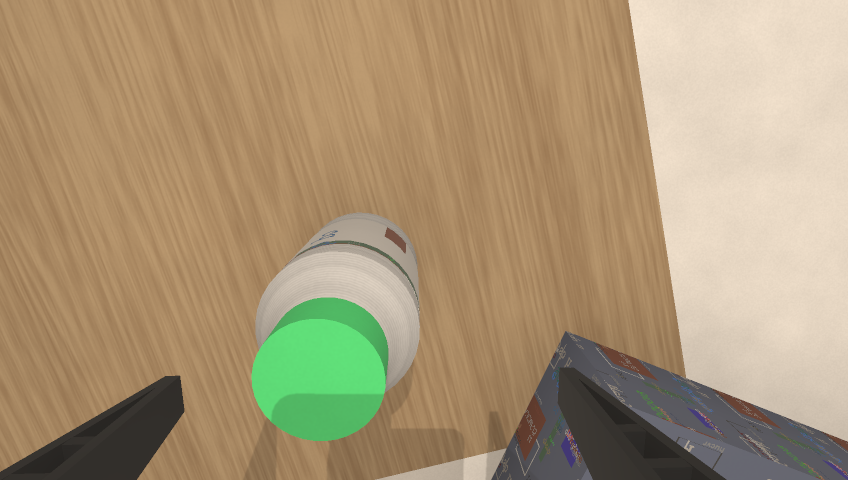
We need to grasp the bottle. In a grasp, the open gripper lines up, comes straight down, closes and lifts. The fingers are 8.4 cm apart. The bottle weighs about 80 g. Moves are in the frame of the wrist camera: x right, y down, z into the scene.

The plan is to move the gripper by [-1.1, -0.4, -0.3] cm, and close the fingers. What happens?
It's held firmly, and lifts cleanly.

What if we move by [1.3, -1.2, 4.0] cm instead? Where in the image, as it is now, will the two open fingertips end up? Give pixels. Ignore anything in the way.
[290, 314] and [566, 309]

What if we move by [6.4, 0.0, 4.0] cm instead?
[459, 352] and [733, 347]
